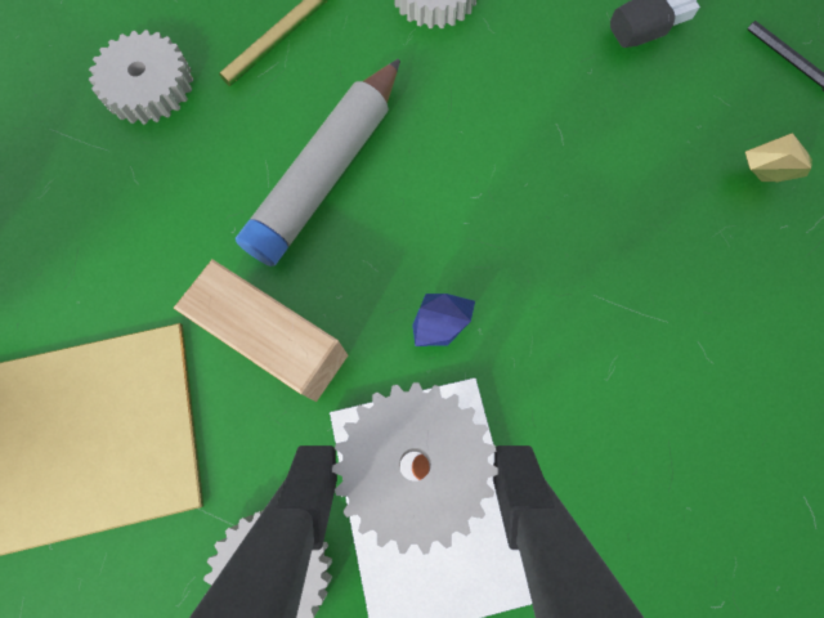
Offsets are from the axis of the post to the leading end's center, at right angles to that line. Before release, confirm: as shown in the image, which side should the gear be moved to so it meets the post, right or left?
Right

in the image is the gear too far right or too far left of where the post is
too far left

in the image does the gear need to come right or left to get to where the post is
right

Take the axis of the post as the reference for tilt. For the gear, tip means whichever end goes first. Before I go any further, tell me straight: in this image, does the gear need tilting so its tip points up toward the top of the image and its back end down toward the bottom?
Yes

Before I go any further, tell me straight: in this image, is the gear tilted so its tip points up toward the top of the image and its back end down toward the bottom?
No
